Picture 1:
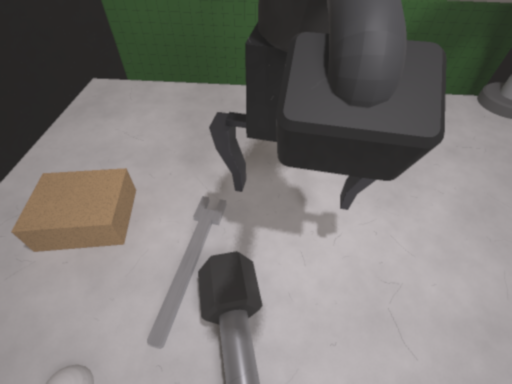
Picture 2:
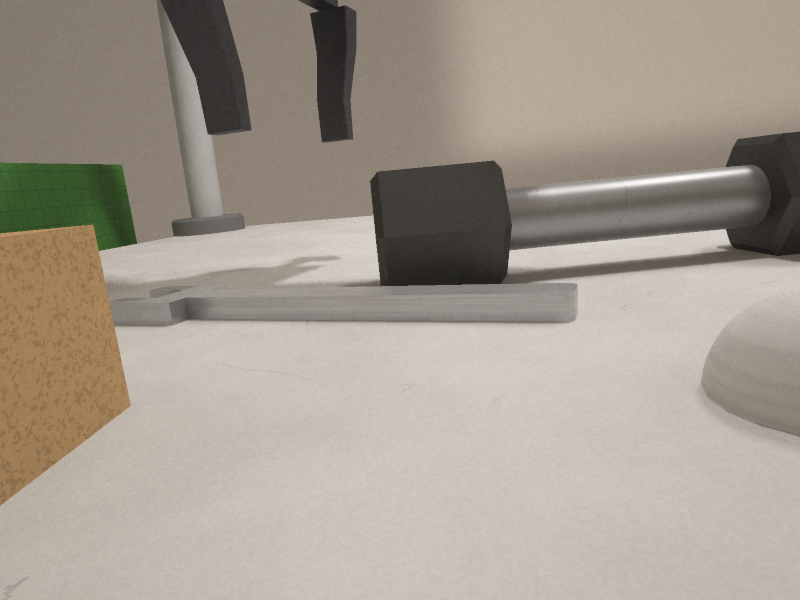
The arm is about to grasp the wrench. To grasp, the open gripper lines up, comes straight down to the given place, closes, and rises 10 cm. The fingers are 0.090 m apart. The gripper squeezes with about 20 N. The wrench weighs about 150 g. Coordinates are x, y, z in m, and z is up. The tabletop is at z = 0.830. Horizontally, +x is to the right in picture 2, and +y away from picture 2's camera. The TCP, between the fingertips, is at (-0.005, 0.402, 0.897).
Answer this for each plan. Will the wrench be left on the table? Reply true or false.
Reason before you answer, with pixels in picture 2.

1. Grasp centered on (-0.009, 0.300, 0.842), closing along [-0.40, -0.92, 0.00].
Open fingertips: (129, 321) and (315, 262)
Their height above the table: 0.012 m
Way in: clear.
Between the pads: nothing. They close 0.004 m short of it.
Answer: true
